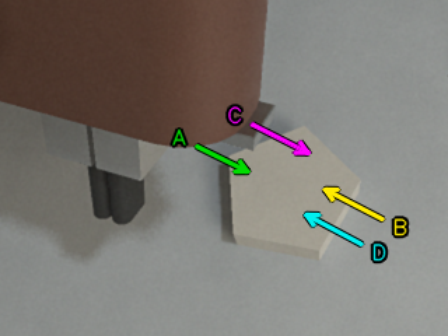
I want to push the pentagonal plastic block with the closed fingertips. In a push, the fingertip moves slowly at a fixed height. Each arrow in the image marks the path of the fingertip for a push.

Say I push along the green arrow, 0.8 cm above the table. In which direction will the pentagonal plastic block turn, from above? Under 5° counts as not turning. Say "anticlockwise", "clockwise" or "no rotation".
no rotation
